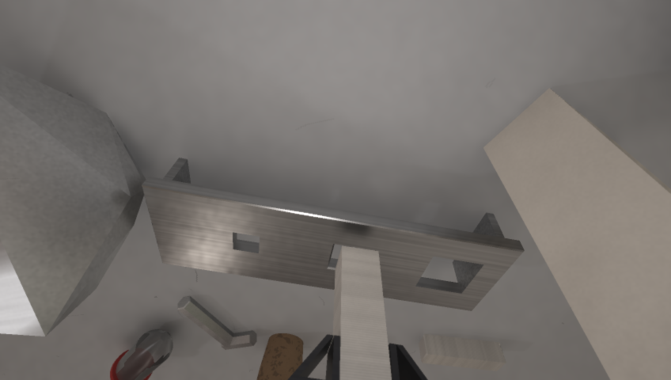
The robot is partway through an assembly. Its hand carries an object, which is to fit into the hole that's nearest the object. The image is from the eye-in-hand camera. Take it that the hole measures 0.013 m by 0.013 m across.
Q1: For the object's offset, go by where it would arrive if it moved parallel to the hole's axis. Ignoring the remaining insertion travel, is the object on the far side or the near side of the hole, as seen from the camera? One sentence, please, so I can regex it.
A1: It is on the near side.

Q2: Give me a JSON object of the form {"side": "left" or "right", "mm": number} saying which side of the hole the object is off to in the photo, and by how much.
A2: {"side": "right", "mm": 2.3}

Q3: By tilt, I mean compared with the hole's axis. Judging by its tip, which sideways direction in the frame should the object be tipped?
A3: Right

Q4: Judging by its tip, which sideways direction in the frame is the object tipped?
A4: Left

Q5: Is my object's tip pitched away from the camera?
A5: Yes.

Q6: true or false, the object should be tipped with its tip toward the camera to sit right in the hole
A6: true

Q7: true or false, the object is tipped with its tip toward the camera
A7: false
